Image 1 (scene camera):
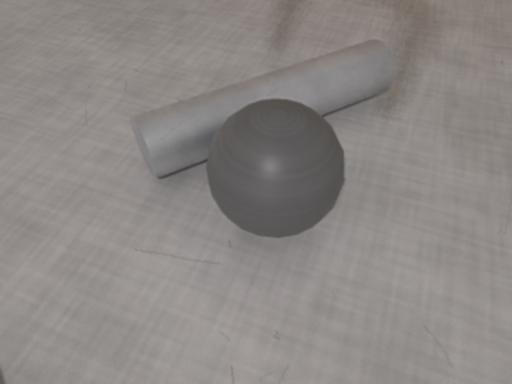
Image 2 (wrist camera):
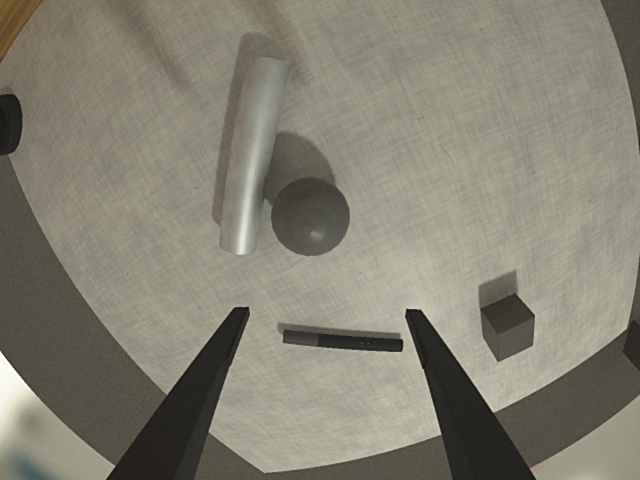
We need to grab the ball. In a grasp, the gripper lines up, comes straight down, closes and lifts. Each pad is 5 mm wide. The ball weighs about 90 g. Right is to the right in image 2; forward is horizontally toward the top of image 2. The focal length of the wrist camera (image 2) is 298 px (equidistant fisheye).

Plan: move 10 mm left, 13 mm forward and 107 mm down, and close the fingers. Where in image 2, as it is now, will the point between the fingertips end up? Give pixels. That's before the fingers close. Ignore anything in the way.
[316, 221]

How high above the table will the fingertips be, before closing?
40 mm

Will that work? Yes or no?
Yes
